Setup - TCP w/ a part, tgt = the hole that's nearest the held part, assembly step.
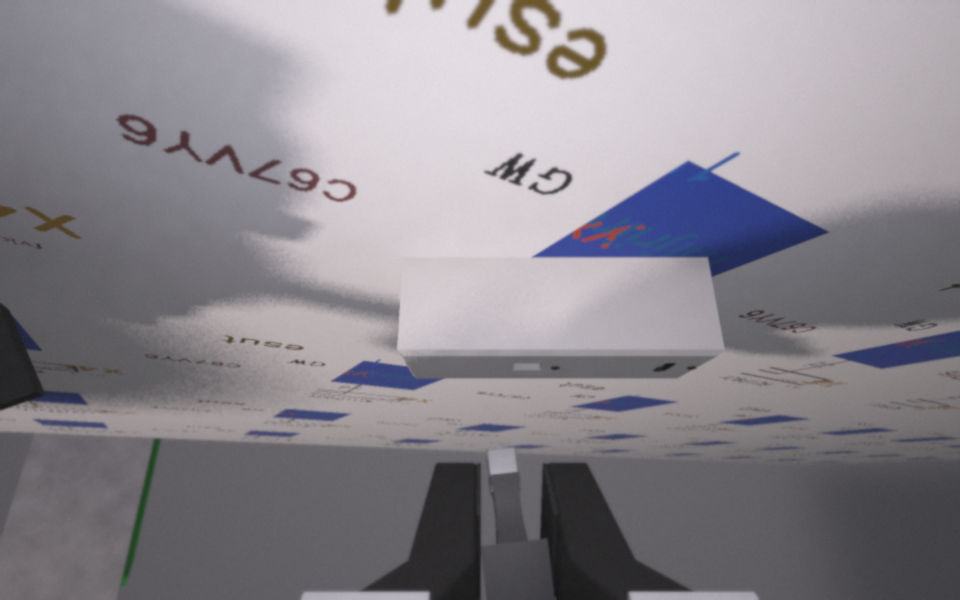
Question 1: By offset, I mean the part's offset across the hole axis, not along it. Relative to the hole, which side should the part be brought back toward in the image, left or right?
Right
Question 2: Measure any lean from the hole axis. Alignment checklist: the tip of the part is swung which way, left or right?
left
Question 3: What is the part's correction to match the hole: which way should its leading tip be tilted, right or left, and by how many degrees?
Right, 6 degrees
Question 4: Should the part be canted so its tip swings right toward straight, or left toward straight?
Right
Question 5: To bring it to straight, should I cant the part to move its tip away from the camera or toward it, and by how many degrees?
Tip toward the camera, 6°
